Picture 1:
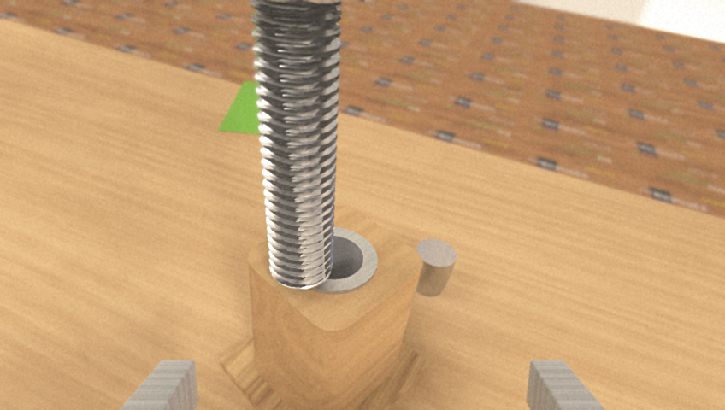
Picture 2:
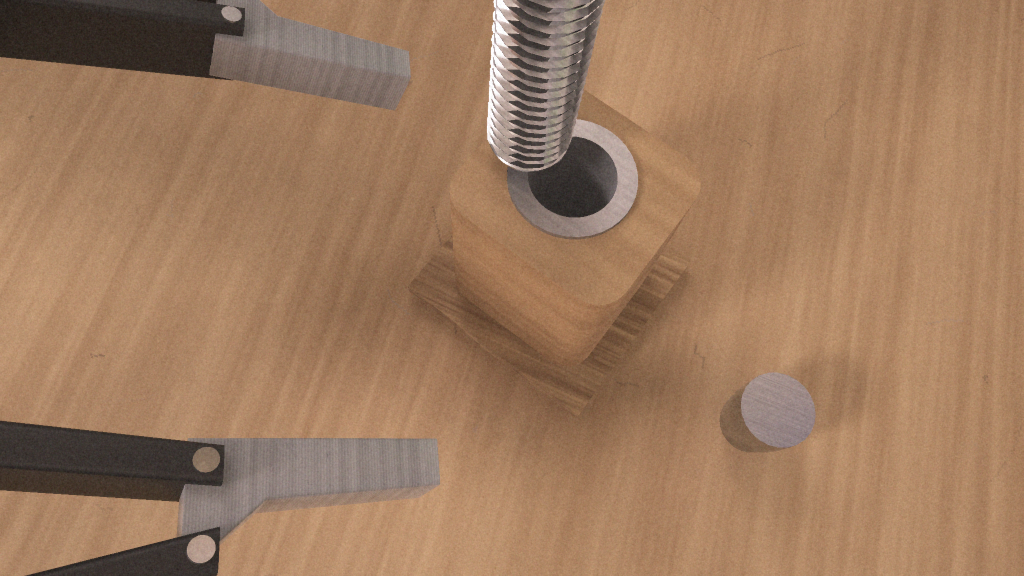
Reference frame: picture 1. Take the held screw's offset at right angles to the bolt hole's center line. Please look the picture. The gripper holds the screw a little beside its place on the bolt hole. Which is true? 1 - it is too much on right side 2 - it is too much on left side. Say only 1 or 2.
2

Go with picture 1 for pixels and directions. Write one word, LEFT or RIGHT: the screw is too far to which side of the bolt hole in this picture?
LEFT

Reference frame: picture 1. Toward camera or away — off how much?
9 mm toward the camera.

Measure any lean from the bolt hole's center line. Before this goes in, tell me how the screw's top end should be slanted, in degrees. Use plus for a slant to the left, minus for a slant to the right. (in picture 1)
-2.2°

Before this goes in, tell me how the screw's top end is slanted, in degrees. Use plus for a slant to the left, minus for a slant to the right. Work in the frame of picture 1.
+2.2°
